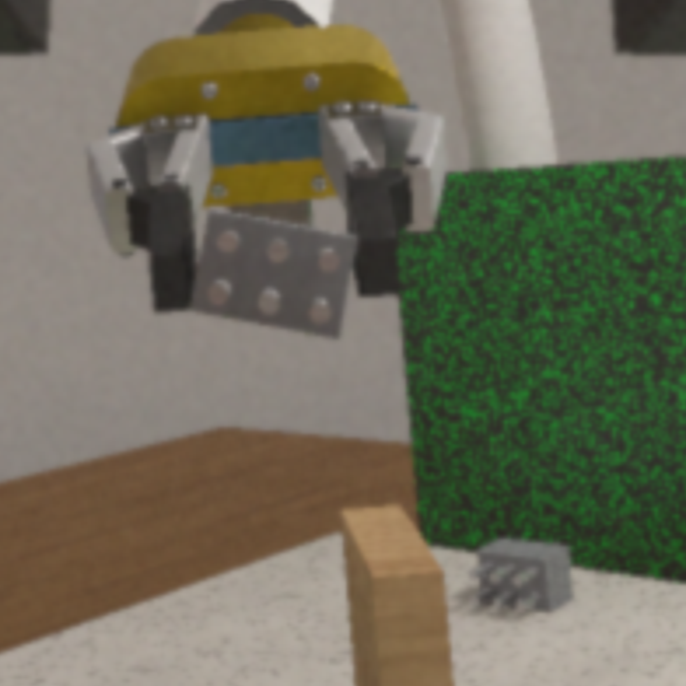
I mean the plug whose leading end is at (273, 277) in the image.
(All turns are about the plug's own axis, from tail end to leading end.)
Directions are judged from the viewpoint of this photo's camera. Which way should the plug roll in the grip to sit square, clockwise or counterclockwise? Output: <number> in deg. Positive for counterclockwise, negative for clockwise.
15
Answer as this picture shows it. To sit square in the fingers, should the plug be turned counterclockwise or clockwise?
counterclockwise
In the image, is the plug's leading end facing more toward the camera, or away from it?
toward
